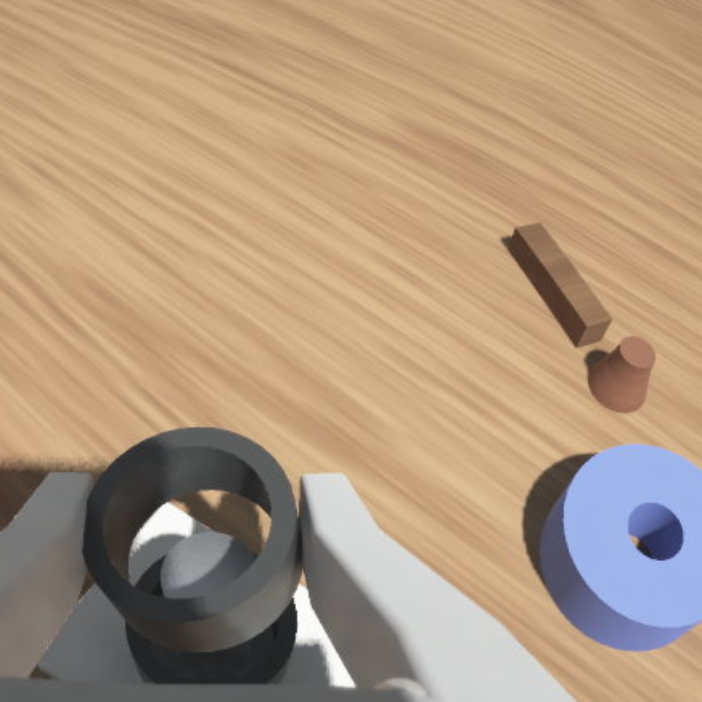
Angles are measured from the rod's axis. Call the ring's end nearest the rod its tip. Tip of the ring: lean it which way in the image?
Left

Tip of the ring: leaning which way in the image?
Right

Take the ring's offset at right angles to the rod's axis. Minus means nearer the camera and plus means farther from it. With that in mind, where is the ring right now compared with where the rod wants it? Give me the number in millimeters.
+2.1 mm

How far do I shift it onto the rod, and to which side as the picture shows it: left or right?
0.9 mm to the right
